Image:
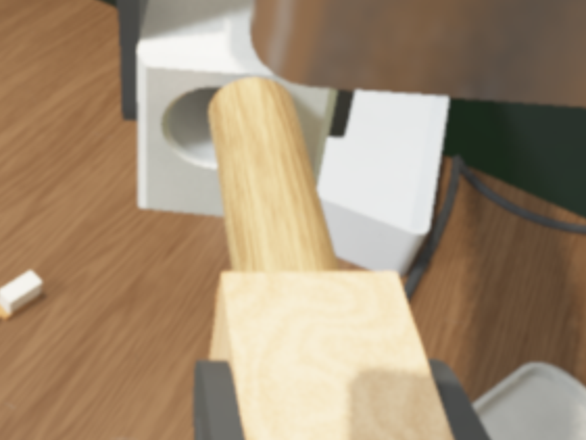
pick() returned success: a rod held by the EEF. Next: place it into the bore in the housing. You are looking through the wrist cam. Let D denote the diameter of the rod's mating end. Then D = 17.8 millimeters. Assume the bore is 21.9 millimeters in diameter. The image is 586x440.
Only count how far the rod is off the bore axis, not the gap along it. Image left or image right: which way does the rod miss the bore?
Image right
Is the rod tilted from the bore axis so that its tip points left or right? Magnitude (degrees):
left, 9°
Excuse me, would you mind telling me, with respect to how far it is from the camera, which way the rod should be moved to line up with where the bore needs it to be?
Farther from the camera
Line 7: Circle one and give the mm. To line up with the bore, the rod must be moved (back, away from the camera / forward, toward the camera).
Back, away from the camera, 8 mm
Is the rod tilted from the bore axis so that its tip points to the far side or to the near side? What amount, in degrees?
near side, 1°
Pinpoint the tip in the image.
(251, 109)
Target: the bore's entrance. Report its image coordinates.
(216, 128)
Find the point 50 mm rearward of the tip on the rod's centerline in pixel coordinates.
(294, 316)
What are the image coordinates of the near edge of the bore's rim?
(217, 91)
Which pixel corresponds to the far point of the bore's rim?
(215, 163)
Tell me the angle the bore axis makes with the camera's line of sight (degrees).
43°
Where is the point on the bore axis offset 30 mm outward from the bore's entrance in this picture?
(208, 235)
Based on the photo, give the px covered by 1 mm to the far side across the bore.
3.3
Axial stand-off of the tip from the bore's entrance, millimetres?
2 mm
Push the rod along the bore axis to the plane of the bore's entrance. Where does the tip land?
(251, 104)
